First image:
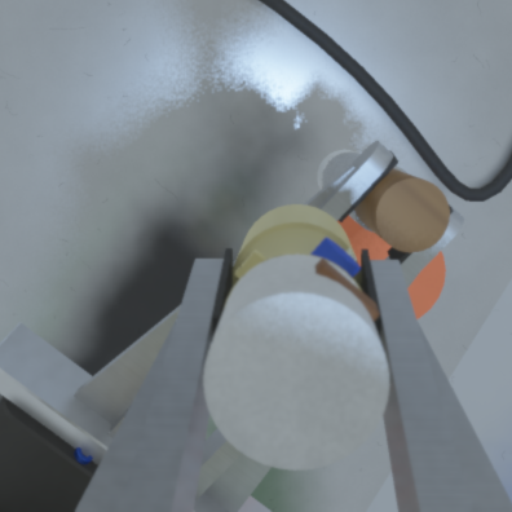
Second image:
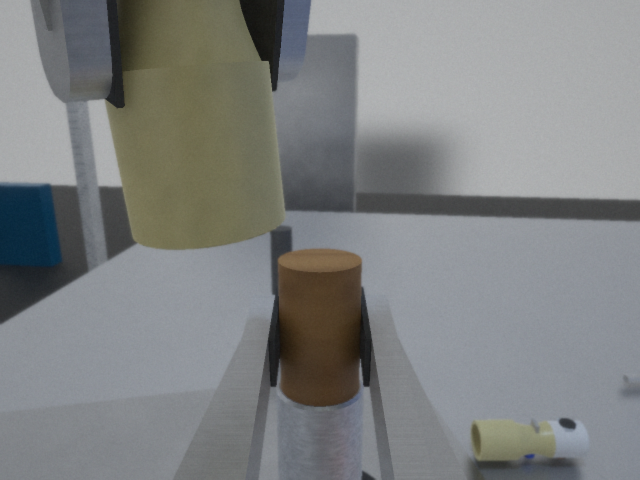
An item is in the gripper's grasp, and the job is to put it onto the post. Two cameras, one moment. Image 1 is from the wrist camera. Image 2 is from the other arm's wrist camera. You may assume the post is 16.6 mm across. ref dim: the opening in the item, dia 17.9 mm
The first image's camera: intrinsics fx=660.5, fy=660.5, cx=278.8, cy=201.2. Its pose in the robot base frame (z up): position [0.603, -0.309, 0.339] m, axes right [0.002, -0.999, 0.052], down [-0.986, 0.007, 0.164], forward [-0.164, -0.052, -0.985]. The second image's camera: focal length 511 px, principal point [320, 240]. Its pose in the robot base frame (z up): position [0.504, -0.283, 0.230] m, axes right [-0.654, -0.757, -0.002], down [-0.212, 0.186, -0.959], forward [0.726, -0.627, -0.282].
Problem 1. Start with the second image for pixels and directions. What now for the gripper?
Swing the item's rear end 5 degrees right and 3 degrees farther from the camera, pivoting on its leading end. Move the item 18.2 mm right and 21.0 mm farther from the camera. Then guide it straight on.
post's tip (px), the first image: [413, 215]
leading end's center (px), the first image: [296, 258]
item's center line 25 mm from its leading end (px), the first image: [296, 292]
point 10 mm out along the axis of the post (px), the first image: [426, 223]
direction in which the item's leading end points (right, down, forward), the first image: [0.03, -0.13, 0.99]
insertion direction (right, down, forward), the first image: [-0.08, -0.14, 0.99]
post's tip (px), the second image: [319, 259]
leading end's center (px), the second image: [211, 225]
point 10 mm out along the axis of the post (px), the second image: [319, 209]
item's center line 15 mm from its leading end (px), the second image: [195, 123]
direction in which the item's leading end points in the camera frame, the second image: [0.08, 0.95, 0.31]
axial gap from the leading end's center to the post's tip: 11.9 mm
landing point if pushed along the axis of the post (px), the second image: [215, 300]
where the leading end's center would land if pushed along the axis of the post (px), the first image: [291, 246]
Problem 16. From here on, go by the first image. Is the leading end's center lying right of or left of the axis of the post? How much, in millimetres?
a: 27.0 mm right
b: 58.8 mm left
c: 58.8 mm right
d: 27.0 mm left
d
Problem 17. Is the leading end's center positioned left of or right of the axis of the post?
left
